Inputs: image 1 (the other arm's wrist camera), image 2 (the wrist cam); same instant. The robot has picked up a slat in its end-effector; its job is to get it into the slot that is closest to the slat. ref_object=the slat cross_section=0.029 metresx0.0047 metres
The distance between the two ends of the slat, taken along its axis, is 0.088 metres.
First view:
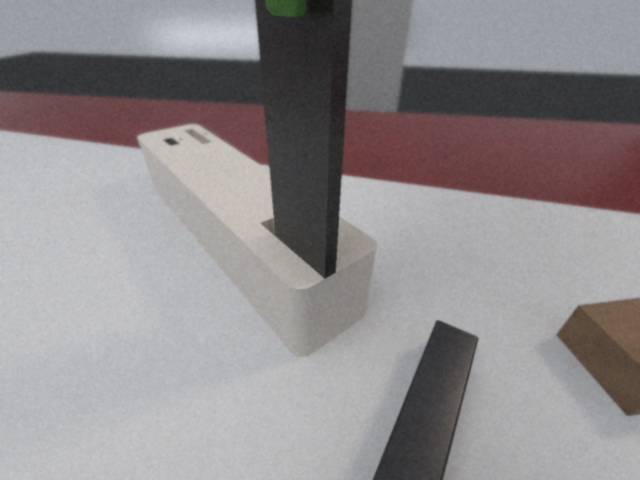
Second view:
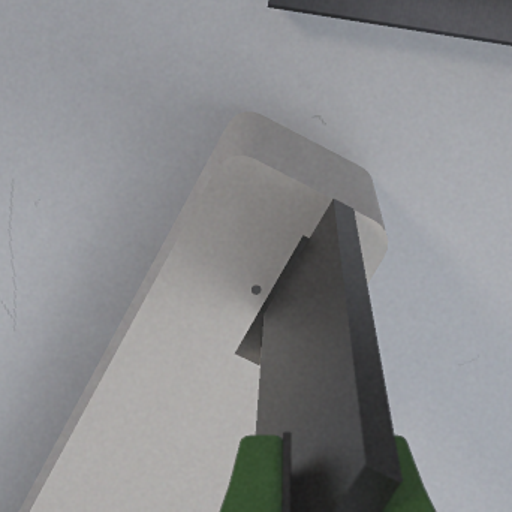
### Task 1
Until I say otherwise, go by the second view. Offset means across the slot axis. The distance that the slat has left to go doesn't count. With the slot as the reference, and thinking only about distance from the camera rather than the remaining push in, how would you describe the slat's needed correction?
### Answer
Further from the camera

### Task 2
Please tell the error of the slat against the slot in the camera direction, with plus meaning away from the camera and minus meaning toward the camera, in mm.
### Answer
-8.9 mm

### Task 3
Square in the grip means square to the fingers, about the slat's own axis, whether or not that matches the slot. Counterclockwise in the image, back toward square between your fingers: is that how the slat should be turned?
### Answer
Yes

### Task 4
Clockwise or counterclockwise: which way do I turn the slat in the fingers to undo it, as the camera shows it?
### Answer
counterclockwise

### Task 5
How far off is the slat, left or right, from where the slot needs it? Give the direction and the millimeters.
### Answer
5.6 mm right

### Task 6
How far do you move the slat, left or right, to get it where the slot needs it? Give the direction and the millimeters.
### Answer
5.6 mm left

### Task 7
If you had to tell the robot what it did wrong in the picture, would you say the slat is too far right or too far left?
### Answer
I'd say it's too far right.
